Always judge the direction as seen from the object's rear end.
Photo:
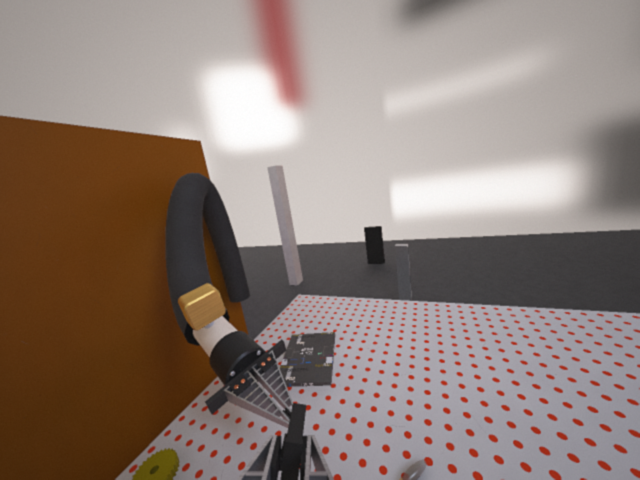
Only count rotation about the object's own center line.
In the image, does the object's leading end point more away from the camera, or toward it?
Away
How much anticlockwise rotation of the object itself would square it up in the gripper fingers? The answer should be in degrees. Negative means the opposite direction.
7
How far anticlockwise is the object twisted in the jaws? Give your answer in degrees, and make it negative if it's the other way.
-7
